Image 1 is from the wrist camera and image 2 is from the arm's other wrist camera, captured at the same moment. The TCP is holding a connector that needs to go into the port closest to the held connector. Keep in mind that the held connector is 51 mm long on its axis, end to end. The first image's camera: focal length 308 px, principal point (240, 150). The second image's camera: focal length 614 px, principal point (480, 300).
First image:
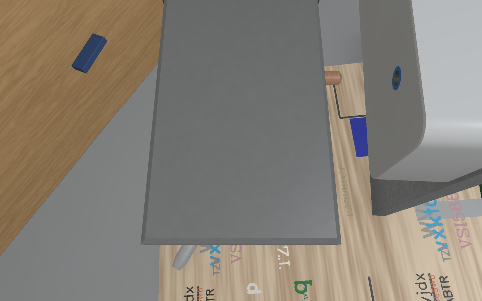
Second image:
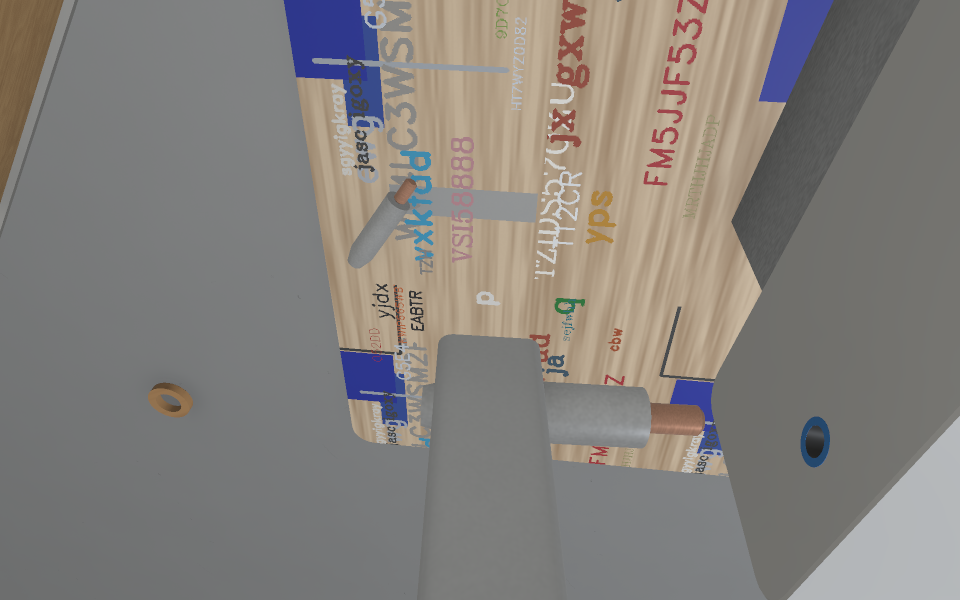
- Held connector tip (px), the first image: (340, 78)
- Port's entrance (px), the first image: (396, 78)
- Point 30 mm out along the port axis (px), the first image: (317, 77)
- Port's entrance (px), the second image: (814, 441)
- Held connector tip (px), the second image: (700, 420)
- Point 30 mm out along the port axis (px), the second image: (653, 412)
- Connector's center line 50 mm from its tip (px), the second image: (425, 405)
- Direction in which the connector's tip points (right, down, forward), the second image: [1.00, 0.06, 0.05]
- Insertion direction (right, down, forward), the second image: [0.98, 0.18, 0.01]
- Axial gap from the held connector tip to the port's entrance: 21.2 mm
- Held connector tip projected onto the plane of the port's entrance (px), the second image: (814, 441)
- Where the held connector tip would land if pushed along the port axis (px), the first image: (396, 78)
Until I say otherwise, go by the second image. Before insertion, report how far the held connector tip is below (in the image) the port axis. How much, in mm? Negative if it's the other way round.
0.0
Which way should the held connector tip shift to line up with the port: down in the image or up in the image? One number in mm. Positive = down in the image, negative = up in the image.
0.0
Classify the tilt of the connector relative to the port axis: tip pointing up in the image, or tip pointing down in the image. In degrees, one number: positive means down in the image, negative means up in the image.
-7.0
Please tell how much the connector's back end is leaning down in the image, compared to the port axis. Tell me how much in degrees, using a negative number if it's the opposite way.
7.0
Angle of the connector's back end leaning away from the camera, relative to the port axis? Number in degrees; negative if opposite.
-1.4
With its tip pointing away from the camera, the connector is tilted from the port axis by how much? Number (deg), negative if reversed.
1.4
